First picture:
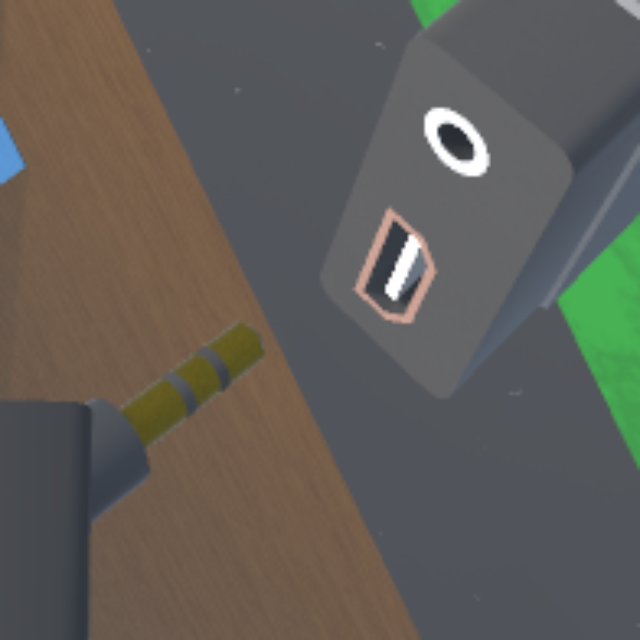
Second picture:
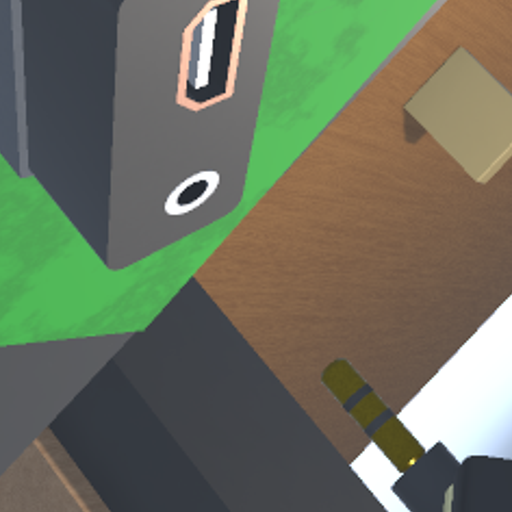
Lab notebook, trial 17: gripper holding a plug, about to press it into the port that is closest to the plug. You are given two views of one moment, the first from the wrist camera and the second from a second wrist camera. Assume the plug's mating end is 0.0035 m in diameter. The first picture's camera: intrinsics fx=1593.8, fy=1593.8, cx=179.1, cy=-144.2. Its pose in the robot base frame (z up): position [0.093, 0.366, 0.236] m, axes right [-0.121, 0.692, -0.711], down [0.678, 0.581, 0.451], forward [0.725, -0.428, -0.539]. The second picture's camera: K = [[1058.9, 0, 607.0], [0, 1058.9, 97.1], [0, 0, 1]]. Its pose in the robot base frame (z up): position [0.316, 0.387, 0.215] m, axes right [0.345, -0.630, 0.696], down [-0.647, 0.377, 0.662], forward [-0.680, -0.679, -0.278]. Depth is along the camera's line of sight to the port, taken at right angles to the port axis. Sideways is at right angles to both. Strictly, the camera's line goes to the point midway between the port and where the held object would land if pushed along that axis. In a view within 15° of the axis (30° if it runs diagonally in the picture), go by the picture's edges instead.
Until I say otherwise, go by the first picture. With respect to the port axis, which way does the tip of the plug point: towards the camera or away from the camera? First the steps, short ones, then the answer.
Tip at [253, 338]
10 mm back along its center line: [158, 409]
If it were straight, that would be at [161, 420]
The difference has a component of 3.7 px towards the camera
At about 4.83 px/mm, that's 3.7 / 4.83 = 0.8 mm
Its back end leans asin(0.8 / 10) = 5° that way, so its tip points away from the camera
So: away
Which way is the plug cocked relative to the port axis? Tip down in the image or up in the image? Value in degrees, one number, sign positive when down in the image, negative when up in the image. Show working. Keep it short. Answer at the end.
Tip at [253, 338]
10 mm back along its center line: [158, 409]
If it were straight, that would be at [161, 420]
The difference has a component of 9.9 px up in the image
At about 13.81 px/mm, that's 9.9 / 13.81 = 0.7 mm
Its back end leans asin(0.7 / 10) = 4° that way, so its tip points down in the image
So: 4
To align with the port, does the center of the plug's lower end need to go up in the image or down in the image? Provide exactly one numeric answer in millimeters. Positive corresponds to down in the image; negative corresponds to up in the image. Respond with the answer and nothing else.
-0.9
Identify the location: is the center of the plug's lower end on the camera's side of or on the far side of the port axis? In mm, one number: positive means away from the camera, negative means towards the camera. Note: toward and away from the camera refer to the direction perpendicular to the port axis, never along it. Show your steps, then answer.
The first picture: tip at [253, 338], port at [456, 142]
The second picture: tip at [330, 366], port at [192, 192]
Let g be the gap along the axis, d the offset away from the first picture's camera, and s the offset downward in the first picture
s ≈ 0.9 mm
In the first picture it looks 22.1 mm out along the axis: 0.83 g + 0.56 d = 22.1
In the second picture it looks 23.7 mm out along the axis: 0.89 g - 0.36 d - 0.28 s = 23.7
Solving: g = 26.8 mm, d = -0.3 mm
So: -0.3
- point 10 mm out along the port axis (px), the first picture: [382, 207]
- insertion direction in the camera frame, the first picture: [0.71, -0.45, 0.54]
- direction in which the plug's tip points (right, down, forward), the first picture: [0.73, -0.36, 0.58]
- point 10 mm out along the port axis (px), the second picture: [244, 253]
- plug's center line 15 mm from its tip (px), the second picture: [421, 471]
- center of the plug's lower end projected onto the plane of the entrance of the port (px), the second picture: [185, 195]
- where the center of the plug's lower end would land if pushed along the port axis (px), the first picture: [463, 149]
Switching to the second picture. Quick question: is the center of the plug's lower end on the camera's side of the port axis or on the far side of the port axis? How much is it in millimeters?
camera's side, 0.5 mm
